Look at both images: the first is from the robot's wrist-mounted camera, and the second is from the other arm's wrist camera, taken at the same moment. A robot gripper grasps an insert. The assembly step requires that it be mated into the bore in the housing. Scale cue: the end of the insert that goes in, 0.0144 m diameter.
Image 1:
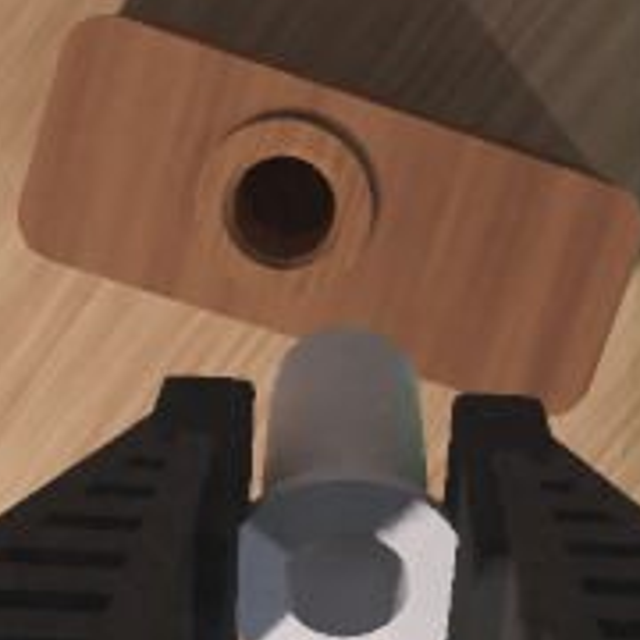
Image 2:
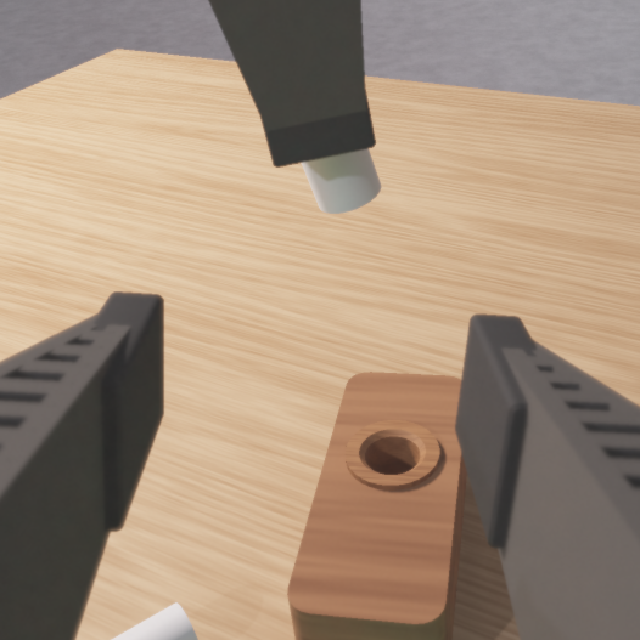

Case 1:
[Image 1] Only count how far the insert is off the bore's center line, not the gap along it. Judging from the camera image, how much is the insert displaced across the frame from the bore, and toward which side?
9.4 mm toward the right

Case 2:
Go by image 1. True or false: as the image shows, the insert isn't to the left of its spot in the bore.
True

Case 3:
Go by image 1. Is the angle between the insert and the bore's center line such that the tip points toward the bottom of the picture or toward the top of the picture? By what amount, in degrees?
14 degrees up

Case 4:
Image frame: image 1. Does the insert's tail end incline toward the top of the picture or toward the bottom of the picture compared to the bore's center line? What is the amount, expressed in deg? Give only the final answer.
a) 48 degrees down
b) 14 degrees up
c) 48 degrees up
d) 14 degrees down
d

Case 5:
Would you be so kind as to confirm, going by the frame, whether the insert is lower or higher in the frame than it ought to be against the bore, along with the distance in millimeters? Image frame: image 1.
Lower, 7.2 mm

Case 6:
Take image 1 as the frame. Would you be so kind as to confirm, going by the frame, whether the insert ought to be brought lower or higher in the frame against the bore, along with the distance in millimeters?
Higher, 7.2 mm
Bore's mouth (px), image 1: (283,208)
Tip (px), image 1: (345,393)
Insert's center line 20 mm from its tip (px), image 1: (345,505)
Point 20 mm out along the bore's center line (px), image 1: (277,227)
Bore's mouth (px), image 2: (392,451)
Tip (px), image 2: (349,195)
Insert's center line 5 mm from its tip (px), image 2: (342,175)
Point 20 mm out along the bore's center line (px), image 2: (388,396)
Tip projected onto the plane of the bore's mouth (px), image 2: (372,478)
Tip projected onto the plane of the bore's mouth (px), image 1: (346,255)

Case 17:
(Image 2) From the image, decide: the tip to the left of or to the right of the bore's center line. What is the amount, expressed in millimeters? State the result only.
5.9 mm left
